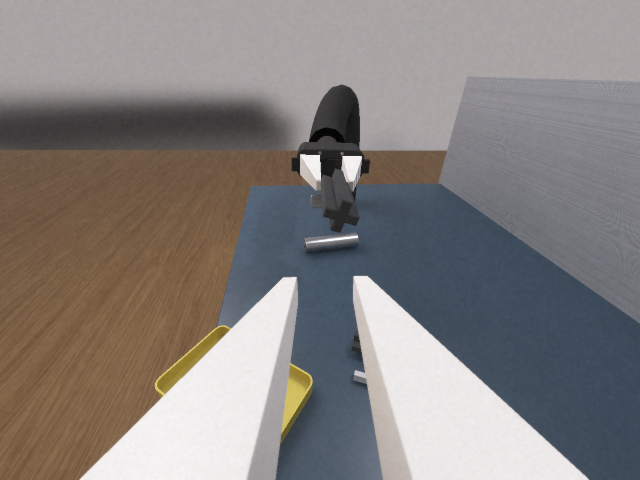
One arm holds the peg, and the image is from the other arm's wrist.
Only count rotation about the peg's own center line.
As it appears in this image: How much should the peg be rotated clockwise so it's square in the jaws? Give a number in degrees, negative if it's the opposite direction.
-16

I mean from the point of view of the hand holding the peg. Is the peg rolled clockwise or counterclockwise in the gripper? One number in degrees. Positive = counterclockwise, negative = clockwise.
16

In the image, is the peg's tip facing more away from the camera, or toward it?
Toward

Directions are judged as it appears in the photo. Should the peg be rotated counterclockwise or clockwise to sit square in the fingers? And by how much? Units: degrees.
Counterclockwise, 16 degrees
